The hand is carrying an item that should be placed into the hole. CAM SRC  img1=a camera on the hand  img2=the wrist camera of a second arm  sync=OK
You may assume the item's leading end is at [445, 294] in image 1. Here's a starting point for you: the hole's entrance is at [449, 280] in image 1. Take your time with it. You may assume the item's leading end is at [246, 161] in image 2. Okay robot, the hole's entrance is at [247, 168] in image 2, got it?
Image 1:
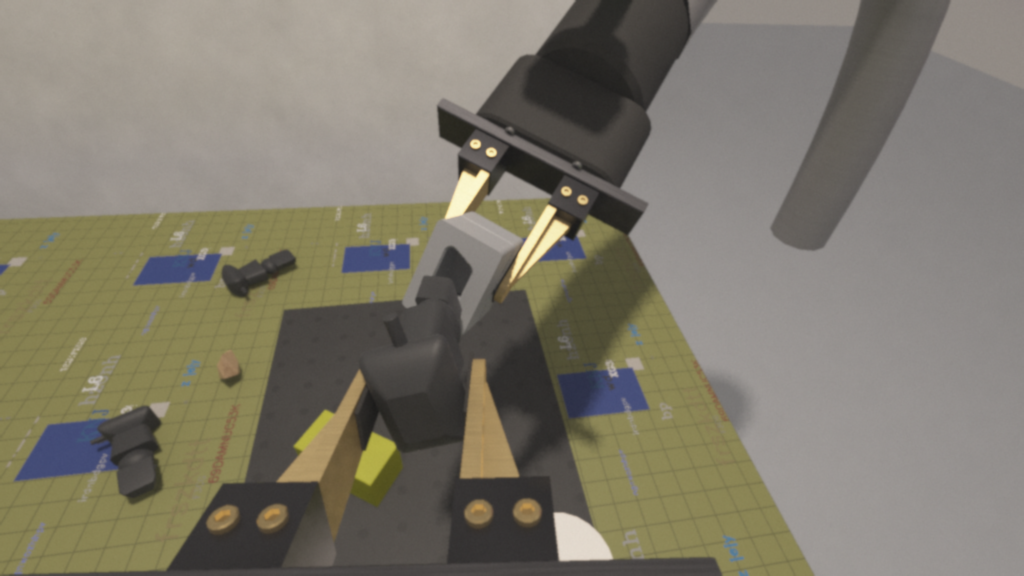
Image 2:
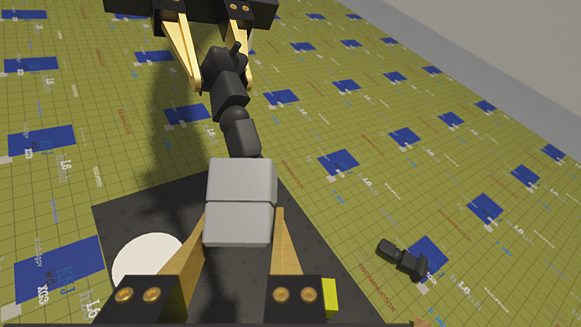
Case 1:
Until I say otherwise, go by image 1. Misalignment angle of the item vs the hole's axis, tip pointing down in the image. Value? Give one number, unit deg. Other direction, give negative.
-11.9
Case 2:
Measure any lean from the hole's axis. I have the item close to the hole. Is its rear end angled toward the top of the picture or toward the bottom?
Bottom
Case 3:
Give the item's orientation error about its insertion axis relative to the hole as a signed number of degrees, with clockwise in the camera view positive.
-39.5°
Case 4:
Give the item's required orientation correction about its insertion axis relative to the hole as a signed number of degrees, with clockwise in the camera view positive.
39.5°
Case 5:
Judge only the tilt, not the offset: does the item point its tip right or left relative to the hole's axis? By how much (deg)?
left, 15.3°
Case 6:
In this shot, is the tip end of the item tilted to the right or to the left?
It's tilted to the left.
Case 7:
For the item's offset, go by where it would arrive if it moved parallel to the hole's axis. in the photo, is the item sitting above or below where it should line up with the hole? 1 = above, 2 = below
2
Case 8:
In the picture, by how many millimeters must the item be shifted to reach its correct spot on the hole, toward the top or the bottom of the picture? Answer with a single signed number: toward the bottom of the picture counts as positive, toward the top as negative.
-4.2 mm
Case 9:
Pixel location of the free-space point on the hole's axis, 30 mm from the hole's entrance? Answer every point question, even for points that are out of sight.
[413, 301]
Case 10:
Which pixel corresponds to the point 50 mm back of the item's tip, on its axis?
[425, 378]
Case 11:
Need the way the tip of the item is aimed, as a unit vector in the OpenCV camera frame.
[-0.02, -0.43, 0.90]
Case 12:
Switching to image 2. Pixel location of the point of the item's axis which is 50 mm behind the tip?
[222, 82]
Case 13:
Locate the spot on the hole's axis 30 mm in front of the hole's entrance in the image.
[251, 112]
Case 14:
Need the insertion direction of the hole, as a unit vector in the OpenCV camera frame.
[-0.01, 0.96, -0.26]
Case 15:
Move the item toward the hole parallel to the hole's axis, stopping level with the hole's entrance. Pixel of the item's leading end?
[245, 170]
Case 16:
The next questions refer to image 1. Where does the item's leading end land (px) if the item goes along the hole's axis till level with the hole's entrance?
[449, 291]
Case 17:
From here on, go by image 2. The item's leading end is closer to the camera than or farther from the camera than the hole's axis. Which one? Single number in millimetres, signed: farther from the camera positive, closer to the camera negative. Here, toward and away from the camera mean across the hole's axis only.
+4.1
